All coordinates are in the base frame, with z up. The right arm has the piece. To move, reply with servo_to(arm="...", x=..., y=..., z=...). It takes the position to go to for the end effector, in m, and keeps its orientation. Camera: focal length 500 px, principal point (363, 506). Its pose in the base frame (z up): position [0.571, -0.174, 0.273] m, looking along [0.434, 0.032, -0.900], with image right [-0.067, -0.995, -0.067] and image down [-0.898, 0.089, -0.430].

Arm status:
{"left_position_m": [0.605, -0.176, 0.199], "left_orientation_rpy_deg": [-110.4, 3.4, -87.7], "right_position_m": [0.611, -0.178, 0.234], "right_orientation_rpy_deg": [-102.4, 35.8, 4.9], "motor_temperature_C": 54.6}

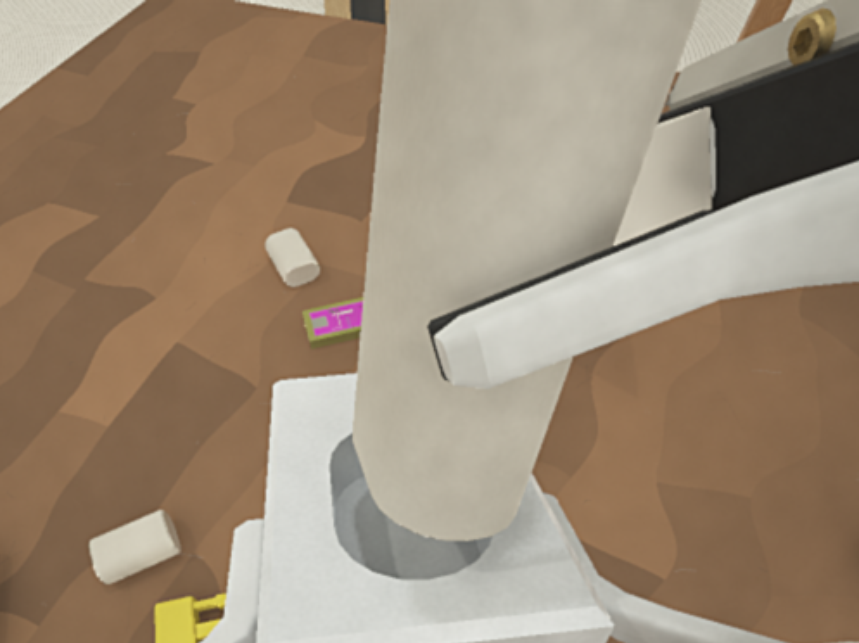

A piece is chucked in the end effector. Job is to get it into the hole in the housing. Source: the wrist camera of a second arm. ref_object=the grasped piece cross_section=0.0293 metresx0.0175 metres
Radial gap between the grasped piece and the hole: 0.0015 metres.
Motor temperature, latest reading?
54.6 C
